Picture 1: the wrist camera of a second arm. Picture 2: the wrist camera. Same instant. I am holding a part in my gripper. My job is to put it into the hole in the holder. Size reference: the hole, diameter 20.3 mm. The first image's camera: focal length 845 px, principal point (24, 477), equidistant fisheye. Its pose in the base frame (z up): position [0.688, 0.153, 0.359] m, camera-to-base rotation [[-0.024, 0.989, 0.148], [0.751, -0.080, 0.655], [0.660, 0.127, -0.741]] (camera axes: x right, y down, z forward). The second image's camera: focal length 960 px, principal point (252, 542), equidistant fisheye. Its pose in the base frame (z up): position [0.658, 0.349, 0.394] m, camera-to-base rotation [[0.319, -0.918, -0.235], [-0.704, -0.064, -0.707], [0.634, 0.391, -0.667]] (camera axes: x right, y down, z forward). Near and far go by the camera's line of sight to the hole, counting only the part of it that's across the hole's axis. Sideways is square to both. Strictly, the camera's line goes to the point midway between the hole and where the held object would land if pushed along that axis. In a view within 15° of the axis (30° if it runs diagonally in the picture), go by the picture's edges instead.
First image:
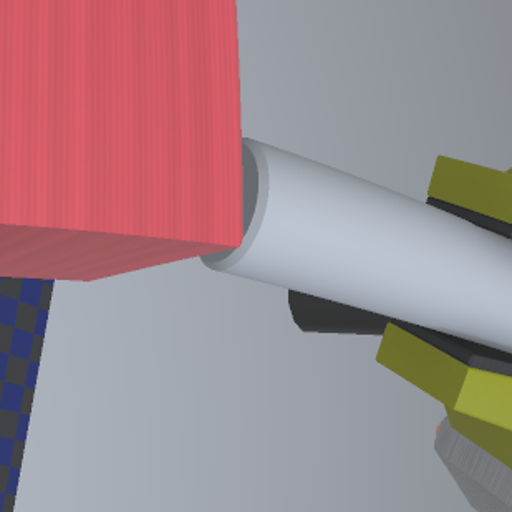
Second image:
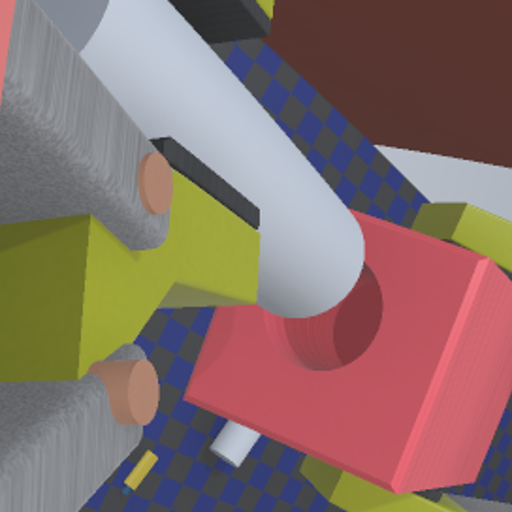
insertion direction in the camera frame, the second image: [0.41, -0.09, 0.91]
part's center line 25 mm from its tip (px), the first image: (357, 243)

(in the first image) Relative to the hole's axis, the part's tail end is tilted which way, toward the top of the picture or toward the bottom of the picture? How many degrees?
6.6° down

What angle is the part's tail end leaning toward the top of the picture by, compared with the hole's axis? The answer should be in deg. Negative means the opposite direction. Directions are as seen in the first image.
-6.6
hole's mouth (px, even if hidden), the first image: (153, 145)
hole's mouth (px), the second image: (322, 308)
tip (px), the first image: (222, 201)
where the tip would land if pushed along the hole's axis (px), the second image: (329, 270)
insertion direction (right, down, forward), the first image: [-0.94, 0.03, -0.33]
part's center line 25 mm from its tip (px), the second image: (239, 199)
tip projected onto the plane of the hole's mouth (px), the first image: (149, 191)
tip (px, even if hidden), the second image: (303, 257)
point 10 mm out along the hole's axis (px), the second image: (298, 299)
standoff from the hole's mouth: 11.5 mm

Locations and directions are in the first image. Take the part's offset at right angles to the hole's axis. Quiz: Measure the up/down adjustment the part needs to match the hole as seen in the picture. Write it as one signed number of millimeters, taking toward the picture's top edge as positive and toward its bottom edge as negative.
+6.3 mm

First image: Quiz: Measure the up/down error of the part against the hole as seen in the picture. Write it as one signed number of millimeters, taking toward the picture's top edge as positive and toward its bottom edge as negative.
-6.3 mm
